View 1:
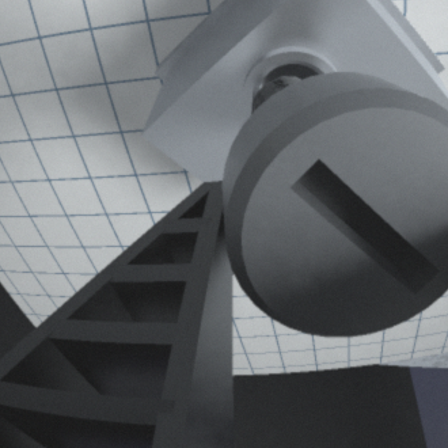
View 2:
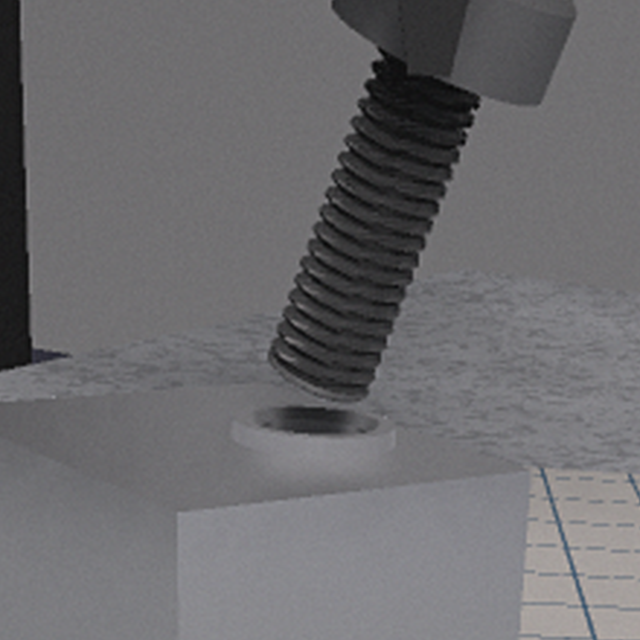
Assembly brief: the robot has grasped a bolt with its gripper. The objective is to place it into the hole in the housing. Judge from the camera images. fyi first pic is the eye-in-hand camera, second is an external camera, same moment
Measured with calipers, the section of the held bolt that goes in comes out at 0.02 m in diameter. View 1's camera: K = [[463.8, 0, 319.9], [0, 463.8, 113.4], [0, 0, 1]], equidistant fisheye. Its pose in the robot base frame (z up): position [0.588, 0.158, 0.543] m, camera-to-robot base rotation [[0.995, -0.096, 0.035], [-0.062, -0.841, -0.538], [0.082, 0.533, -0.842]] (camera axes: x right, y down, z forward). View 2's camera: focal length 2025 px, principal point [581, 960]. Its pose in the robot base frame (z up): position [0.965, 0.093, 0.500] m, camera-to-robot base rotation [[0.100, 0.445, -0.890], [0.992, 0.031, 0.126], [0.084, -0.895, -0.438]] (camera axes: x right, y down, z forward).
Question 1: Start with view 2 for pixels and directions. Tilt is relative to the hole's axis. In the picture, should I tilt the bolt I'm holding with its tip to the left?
No
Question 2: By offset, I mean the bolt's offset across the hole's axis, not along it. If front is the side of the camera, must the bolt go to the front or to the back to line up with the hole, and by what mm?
To the front, 2.4 mm.
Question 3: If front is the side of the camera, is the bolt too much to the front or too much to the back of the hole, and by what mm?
Too much to the back, 2.4 mm.
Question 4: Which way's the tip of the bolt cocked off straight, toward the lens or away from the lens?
Away
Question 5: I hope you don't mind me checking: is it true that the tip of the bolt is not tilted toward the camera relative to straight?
Yes
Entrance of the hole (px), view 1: [292, 96]
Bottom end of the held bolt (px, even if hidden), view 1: [285, 109]
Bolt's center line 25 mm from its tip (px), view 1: [300, 132]
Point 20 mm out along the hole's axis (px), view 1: [295, 135]
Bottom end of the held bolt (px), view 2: [316, 377]
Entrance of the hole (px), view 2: [314, 420]
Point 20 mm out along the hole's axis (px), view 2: [316, 307]
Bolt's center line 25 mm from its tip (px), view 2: [364, 249]
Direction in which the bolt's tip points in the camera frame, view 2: [-0.41, 0.76, 0.51]
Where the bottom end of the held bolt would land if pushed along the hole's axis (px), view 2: [315, 417]
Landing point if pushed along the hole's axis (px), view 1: [284, 97]
